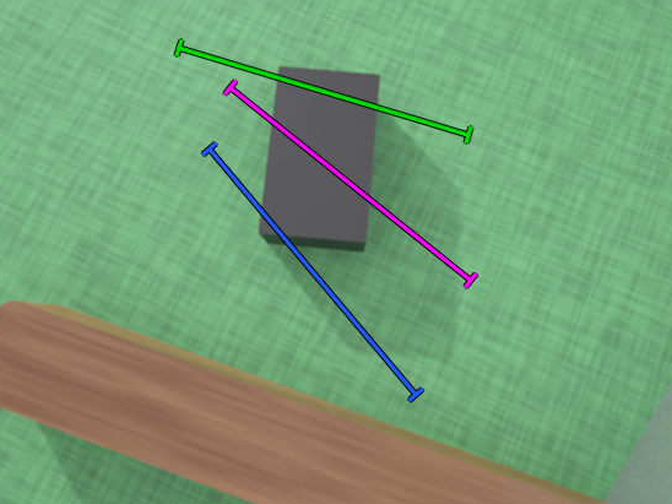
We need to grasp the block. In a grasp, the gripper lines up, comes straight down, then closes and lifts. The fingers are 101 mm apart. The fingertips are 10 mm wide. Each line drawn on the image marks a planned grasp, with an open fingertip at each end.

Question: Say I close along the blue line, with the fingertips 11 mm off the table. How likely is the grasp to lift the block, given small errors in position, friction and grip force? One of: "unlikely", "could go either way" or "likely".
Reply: unlikely
